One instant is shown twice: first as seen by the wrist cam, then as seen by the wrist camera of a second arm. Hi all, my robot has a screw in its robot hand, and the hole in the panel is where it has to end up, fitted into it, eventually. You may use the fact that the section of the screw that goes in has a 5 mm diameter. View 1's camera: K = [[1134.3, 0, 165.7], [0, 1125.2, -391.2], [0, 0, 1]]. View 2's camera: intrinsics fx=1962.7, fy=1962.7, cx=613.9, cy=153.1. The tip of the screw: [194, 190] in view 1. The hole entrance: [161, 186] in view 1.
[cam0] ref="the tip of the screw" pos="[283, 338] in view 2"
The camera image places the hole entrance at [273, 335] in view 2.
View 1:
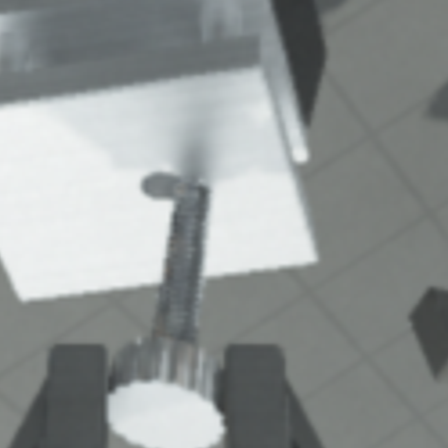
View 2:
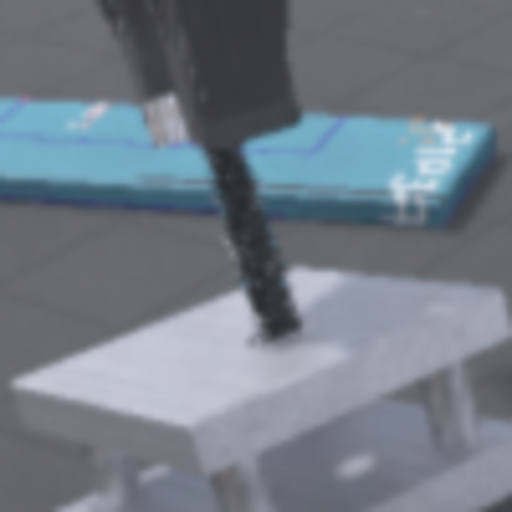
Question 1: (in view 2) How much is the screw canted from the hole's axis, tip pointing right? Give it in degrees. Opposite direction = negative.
2.0
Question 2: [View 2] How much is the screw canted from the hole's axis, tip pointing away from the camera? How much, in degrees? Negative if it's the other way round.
-6.6
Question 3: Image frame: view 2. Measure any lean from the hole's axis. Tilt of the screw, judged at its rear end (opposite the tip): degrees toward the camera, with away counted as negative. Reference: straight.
-6.6°
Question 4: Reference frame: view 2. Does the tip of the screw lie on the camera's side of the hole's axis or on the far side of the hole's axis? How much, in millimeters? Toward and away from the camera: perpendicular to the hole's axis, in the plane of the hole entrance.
Camera's side, 4 mm
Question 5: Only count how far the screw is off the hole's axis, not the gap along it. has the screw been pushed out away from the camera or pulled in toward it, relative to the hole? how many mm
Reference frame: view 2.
pulled in toward the camera, 4 mm
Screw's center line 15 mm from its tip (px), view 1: [177, 315]
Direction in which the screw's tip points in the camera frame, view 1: [0.14, -0.44, 0.88]
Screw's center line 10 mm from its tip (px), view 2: [251, 239]
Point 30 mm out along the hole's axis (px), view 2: [190, 39]
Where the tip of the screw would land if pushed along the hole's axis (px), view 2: [284, 342]
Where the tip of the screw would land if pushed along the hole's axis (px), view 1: [194, 187]
